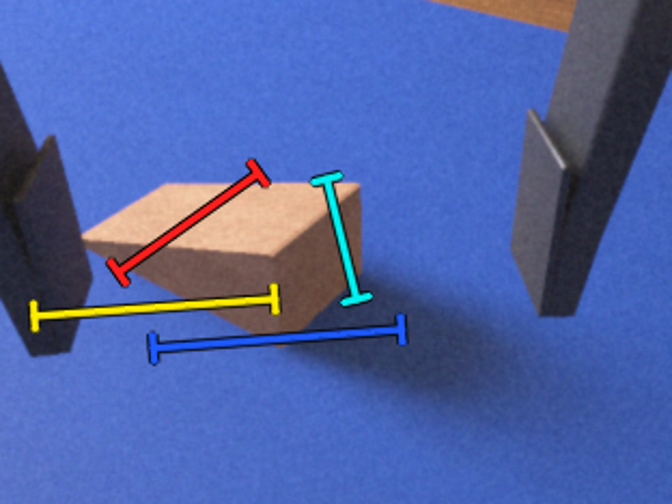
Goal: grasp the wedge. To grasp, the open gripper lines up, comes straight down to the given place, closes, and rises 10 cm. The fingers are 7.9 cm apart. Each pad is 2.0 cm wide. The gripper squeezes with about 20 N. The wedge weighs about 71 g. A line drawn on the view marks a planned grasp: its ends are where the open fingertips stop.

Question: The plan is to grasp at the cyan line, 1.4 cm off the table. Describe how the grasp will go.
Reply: It slips out as the fingers close.
